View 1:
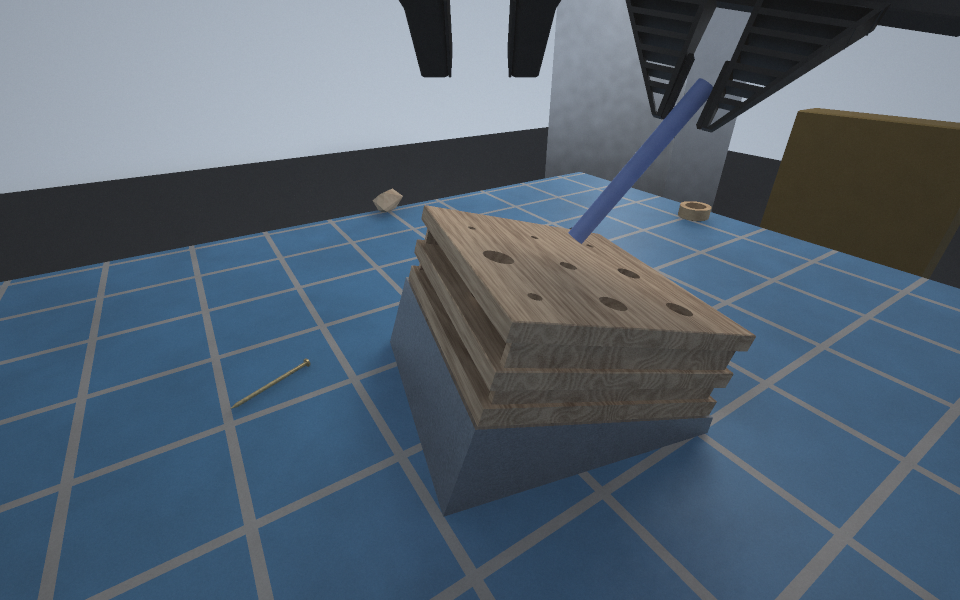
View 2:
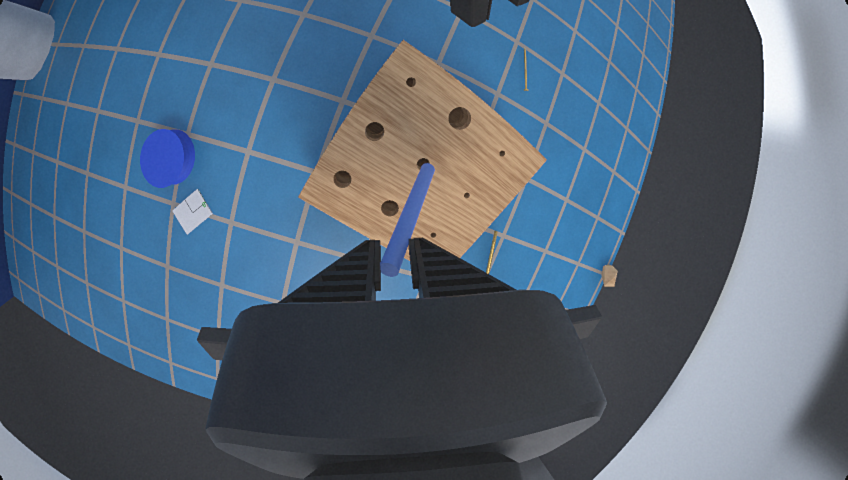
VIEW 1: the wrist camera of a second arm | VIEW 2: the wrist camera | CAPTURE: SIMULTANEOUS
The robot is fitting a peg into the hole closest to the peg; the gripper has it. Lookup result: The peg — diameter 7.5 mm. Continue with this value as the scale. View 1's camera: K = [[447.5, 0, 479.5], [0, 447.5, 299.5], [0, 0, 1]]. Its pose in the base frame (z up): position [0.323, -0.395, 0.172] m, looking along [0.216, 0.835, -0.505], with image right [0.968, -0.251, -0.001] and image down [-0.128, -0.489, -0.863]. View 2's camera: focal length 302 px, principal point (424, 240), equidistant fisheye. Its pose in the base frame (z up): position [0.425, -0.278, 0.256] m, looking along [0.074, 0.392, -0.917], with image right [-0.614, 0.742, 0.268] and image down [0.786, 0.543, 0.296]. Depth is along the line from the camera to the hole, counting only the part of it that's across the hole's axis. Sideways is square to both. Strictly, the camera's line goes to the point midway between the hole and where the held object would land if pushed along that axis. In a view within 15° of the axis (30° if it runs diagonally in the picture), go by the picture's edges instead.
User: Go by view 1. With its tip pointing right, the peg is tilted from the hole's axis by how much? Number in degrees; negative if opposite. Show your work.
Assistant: Tip at (575, 238)
50 mm back along its center line: (661, 137)
If it were straight, that would be at (620, 113)
The difference has a component of 47.6 px right
At about 2.69 px/mm, that's 47.6 / 2.69 = 17.7 mm
Its tail end leans asin(17.7 / 50) = 21° that way, so its tip points left
Final answer: -21

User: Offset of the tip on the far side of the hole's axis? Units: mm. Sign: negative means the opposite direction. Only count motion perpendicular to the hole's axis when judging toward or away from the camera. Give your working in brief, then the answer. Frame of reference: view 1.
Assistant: View 1: tip at (575, 238), hole at (568, 265)
View 2: tip at (427, 169), hole at (423, 164)
Let g be the gap along the axis, d the offset away from view 1's camera, and s the offset to the right in view 1
s ≈ -1.4 mm
In view 1 it looks 11.8 mm out along the axis: 0.96 g + 0.29 d = 11.8
In view 2 it looks 3.3 mm out along the axis: 0.3 g + 0.95 d - 0.06 s = 3.3
Solving: g = 12.5 mm, d = -0.5 mm
Final answer: -0.5

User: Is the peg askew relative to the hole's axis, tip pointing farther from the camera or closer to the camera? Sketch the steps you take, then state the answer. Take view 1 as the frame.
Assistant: If it were straight, the peg would be seen about 77° from end-on
It's seen about 85° from end-on
Its tail end leans 85 - 77 = 8° farther from the camera, so its tip points closer to the camera
Final answer: closer

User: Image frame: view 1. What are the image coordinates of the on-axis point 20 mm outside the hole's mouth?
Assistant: (584, 222)

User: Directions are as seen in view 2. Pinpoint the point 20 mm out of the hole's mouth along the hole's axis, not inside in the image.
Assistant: (427, 175)

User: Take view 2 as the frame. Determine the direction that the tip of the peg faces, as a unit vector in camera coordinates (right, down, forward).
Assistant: [0.20, -0.67, 0.71]

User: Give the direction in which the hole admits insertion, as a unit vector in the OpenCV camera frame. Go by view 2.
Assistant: [-0.11, -0.51, 0.85]

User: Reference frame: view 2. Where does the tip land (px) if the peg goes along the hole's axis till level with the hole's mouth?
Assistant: (425, 162)

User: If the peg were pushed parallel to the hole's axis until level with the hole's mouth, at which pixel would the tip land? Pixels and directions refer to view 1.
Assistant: (565, 265)

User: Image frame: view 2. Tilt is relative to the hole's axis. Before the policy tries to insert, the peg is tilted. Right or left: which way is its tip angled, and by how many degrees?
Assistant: Right, 21 degrees

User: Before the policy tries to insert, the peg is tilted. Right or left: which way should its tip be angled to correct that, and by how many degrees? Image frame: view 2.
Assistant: Left, 21 degrees

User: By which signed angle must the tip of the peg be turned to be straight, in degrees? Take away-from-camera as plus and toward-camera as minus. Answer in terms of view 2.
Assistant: +6°

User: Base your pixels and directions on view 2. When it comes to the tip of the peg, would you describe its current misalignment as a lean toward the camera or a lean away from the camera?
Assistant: Toward
